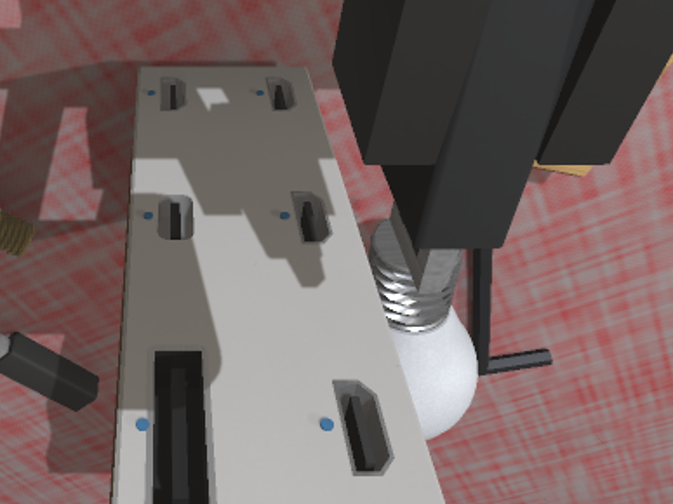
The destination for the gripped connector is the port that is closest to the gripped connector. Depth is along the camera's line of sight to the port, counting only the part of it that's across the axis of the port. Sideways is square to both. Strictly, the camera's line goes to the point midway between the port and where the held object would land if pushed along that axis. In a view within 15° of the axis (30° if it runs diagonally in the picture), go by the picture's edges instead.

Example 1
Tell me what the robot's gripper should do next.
Move the gripped connector 8.1 mm toward the viewer. Then guide it straight in.
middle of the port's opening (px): [363, 425]
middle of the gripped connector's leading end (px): [419, 255]
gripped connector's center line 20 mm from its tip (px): [455, 126]
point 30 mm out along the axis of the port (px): [407, 285]
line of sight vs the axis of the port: 35.4°
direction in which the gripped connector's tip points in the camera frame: [0.02, 0.79, 0.61]
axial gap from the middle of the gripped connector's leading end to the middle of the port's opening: 28.1 mm
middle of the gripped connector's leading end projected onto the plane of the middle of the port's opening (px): [378, 384]
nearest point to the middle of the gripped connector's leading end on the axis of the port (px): [404, 295]
